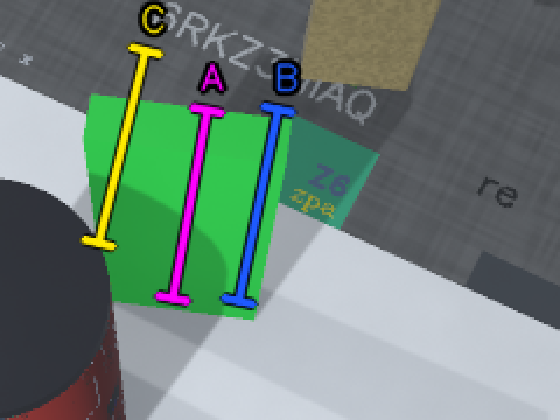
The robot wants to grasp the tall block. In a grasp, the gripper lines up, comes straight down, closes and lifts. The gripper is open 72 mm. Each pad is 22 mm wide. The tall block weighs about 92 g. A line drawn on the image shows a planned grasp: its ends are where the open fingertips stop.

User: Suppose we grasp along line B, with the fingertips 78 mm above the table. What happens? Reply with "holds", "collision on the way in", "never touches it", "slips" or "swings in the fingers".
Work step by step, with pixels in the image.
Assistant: Open fingertips: (238, 301) and (278, 109)
Way in: clear.
The fingers overlap it by 29 mm from their tips.
Width at the pads: 15 mm
Once gripped, the pads press on it head-on.
Weight: about 92 g
Center of mass: (184, 223), 25 mm horizontally from the middle of where it's gripped
The pads can hold that.
Answer: holds
